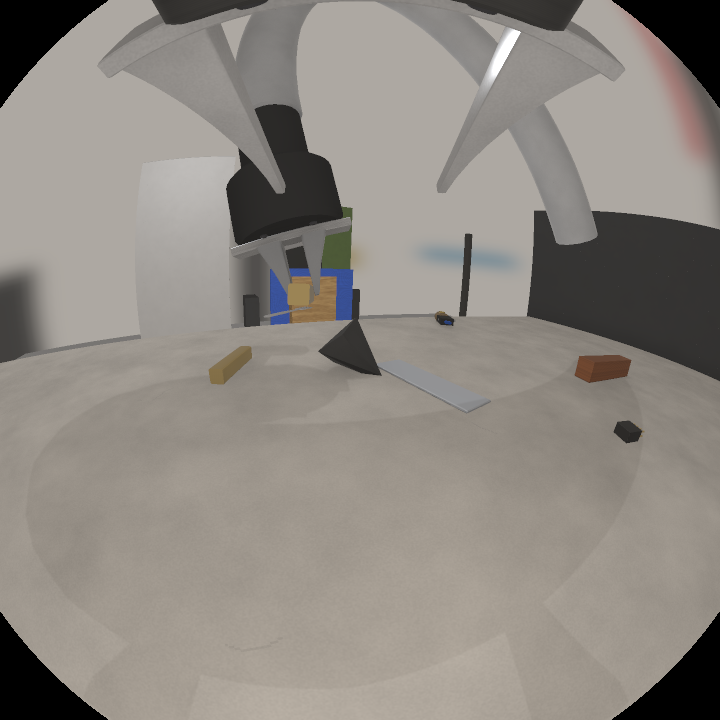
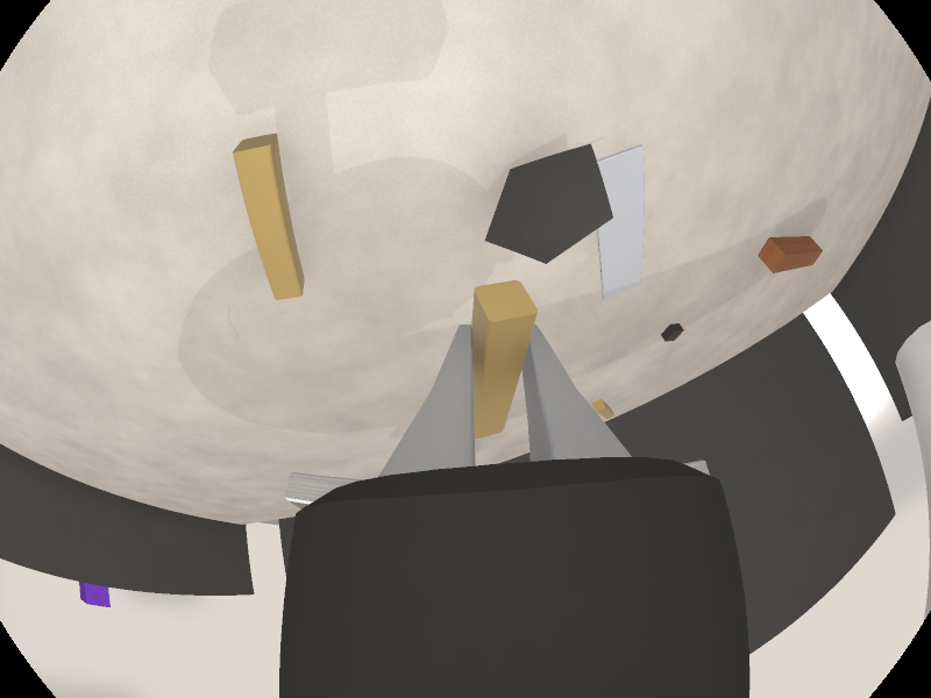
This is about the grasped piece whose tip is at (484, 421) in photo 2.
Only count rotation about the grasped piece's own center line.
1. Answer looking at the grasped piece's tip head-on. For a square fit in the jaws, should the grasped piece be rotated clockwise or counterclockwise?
Counterclockwise
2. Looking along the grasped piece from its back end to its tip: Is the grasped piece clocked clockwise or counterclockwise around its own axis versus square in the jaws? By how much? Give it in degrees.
Counterclockwise, 16°
